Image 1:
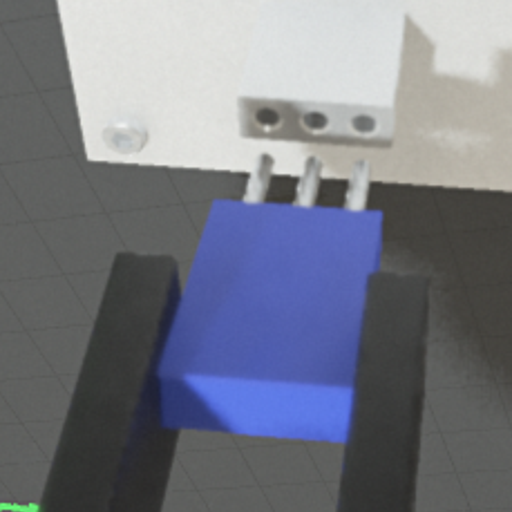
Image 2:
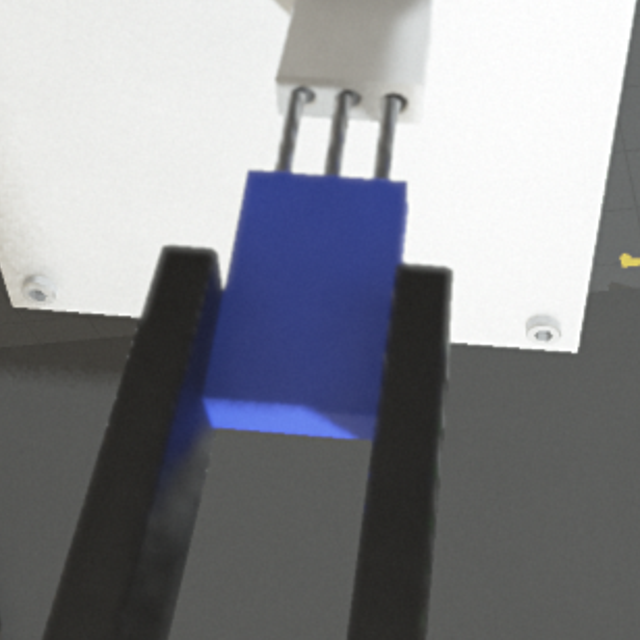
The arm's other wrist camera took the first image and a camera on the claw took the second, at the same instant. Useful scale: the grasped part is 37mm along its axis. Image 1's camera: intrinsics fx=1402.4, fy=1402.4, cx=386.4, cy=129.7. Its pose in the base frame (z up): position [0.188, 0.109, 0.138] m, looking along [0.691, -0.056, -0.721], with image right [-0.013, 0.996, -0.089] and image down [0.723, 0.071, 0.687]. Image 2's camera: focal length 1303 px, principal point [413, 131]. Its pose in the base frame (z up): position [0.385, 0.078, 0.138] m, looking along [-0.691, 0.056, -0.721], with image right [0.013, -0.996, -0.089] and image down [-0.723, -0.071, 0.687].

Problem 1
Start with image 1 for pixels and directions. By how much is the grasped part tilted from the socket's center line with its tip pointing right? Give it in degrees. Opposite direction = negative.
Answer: 2
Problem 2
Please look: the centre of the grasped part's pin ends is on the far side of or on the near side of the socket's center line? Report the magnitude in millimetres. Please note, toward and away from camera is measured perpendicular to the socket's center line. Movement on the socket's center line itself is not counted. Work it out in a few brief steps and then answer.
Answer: Image 1: tip at [313, 164], socket at [315, 122]
Image 2: tip at [343, 99], socket at [348, 100]
Let g be the gap along the axis, d the offset away from image 1's camera, and s the offset to the right in image 1
s ≈ 0.6 mm
In image 1 it looks 4.3 mm out along the axis: 0.69 g + 0.72 d = 4.3
In image 2 it looks 0.0 mm out along the axis: 0.68 g - 0.73 d = 0.0
Solving: g = 3.2 mm, d = 2.9 mm
Answer: 2.9 mm to the far side
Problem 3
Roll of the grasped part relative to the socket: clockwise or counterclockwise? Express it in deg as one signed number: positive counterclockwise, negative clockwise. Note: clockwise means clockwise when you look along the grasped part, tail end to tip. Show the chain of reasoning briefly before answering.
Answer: Across its tip, its midline runs from [256, 160] to [370, 168]
Matched to the socket, that would run from [256, 160] to [370, 168]
So it's rolled about 0°
Answer: 0
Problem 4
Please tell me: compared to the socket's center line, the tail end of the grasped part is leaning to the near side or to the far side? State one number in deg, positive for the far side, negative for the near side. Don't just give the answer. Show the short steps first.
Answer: If it were straight, the grasped part would be seen about 46° from end-on
It's seen about 35° from end-on
Its tail end leans 46 - 35 = 11° to the near side, so its tip points to the far side
Answer: -11
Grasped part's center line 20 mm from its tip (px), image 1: [285, 284]
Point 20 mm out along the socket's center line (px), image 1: [288, 267]
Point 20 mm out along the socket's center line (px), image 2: [323, 235]
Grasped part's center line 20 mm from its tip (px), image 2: [318, 262]
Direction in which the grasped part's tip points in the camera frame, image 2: [0.09, -0.82, 0.57]
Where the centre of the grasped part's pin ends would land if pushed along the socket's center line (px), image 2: [347, 80]
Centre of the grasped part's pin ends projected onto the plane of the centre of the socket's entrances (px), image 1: [317, 143]
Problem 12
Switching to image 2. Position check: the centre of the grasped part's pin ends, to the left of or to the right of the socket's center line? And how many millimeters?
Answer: 0.6 mm left
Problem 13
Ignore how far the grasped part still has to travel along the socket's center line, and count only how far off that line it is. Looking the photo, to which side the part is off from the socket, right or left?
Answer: Left
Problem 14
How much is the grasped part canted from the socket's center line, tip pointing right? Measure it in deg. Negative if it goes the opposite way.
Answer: -2
